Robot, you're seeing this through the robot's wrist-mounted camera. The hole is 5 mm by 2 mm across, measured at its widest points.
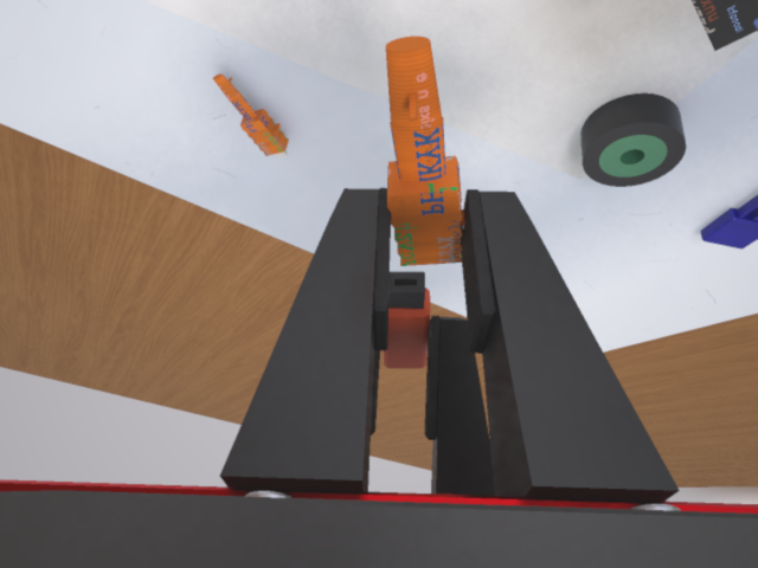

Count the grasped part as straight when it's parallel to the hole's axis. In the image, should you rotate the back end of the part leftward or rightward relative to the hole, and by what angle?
Rightward, 6°
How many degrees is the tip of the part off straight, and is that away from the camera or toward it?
8°, away from the camera
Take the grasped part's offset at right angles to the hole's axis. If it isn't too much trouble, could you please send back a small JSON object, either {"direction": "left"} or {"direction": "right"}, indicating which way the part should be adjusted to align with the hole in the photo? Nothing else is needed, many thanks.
{"direction": "left"}
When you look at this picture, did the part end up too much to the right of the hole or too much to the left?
right
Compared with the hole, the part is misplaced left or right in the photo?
Right
